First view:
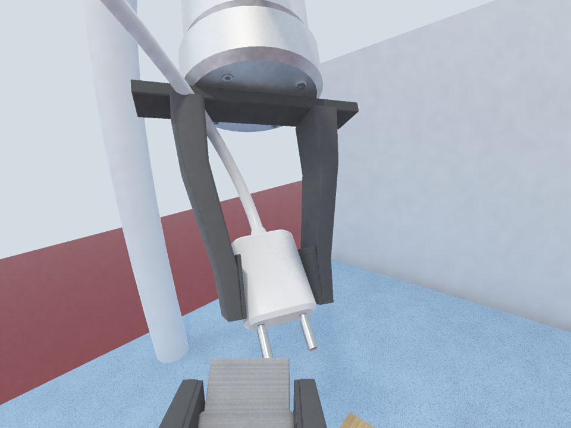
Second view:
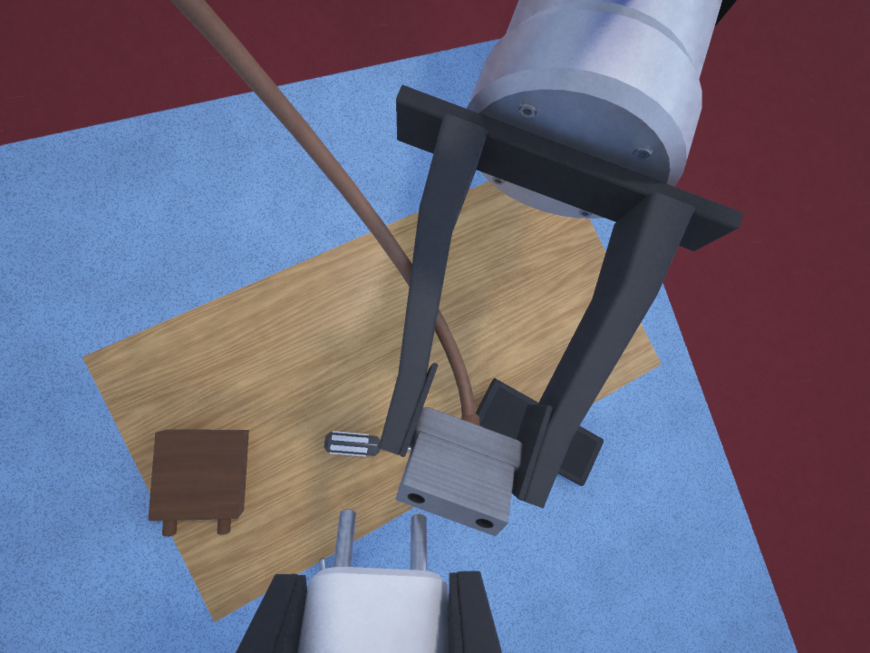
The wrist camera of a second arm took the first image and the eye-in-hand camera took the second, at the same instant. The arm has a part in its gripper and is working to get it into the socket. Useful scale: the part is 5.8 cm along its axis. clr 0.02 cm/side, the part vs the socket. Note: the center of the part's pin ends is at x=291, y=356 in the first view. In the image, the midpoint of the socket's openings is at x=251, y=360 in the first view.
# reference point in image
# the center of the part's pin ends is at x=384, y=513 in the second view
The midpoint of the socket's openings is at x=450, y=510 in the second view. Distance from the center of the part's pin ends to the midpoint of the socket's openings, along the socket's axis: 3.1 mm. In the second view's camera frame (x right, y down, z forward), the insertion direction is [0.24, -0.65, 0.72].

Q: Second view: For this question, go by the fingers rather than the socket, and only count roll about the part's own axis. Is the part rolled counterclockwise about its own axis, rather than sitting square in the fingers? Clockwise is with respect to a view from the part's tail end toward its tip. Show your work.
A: Across its tip, its midline runs from x=340, y=510 to x=426, y=516
Square in the fingers, that would run from x=340, y=514 to x=427, y=513
So it's rolled about 12° clockwise
Answer: No

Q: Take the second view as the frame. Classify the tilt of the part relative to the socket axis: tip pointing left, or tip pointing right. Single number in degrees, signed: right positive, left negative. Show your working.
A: Tip at x=384, y=513
20 mm back along its center line: x=379, y=598
If it were straight, that would be at x=357, y=594
The difference has a component of 21.9 px right
At about 4.23 px/mm, that's 21.9 / 4.23 = 5.2 mm
Its tail end leans asin(5.2 / 20) = 15° that way, so its tip points left
Answer: -15

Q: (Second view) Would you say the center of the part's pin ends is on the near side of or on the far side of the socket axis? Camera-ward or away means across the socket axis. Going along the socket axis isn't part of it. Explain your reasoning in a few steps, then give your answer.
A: The second view: tip at x=384, y=513, socket at x=450, y=510
The first view: tip at x=291, y=356, socket at x=251, y=360
Let g be the gap along the axis, d the offset away from the second view's camera, and s the offset to the right in the second view
s ≈ -16.6 mm
In the second view it looks 5.0 mm out along the axis: 0.9 g + 0.43 d + 0.03 s = 5.0
In the first view it looks 1.8 mm out along the axis: 0.98 g - 0.17 d = 1.8
Solving: g = 3.0 mm, d = 6.6 mm
Answer: Far side
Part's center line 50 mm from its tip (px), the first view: x=264, y=253
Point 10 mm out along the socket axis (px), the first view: x=252, y=333
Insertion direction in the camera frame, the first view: [0.01, 0.81, -0.59]
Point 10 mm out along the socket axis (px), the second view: x=441, y=549
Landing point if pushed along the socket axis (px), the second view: x=387, y=503
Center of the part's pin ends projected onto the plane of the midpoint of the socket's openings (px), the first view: x=291, y=364

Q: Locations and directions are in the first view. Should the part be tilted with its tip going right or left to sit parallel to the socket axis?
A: Left
